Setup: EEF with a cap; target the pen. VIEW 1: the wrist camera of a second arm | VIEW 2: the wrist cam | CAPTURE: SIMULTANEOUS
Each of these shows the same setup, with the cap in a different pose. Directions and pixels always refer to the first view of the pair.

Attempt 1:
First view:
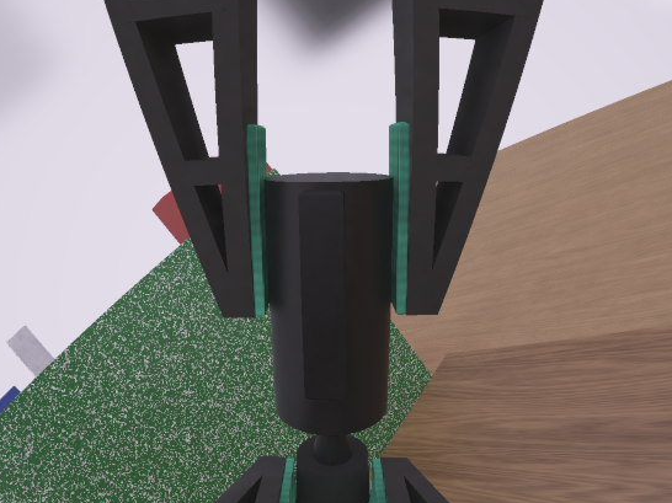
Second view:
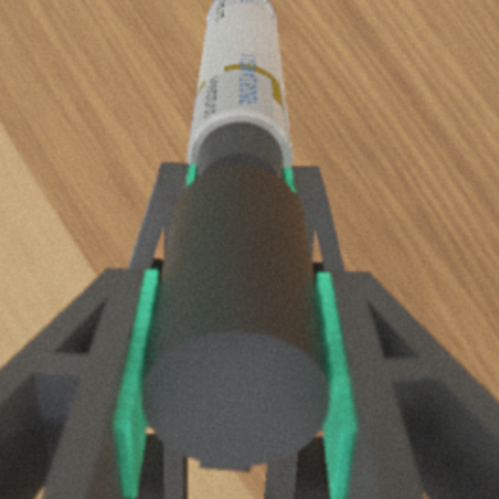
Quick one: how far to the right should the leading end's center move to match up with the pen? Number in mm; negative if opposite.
0.1
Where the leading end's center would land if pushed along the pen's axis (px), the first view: (331, 421)

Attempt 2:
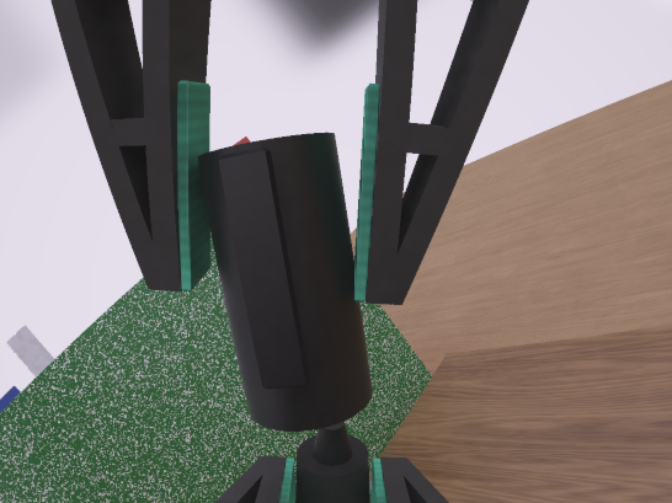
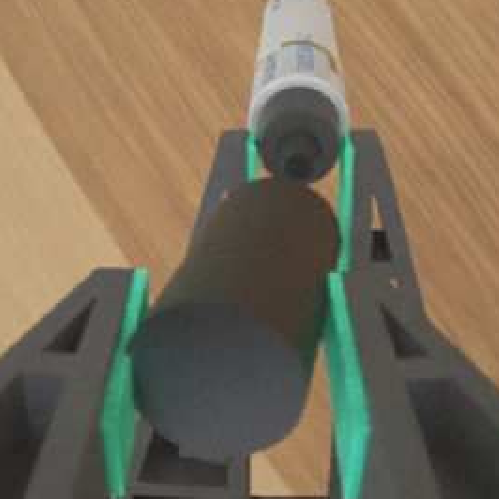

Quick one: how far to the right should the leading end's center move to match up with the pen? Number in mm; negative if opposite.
3.4
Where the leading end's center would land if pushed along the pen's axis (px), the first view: (312, 447)
